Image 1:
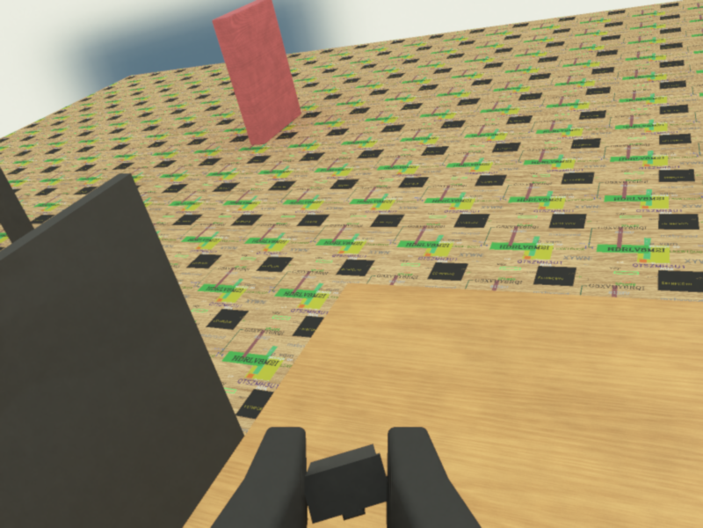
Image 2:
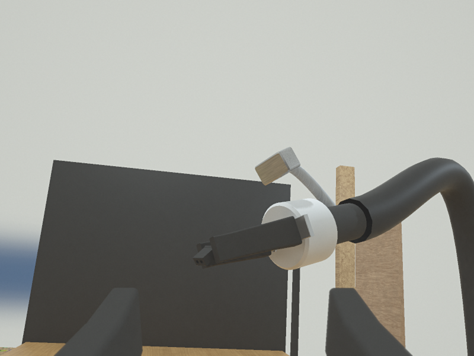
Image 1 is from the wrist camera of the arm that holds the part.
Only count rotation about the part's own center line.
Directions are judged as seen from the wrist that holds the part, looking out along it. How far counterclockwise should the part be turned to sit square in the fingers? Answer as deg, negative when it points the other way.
-16
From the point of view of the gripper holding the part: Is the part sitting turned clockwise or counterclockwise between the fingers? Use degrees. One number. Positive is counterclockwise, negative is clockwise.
+16
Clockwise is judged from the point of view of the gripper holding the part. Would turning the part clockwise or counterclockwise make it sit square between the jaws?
Clockwise
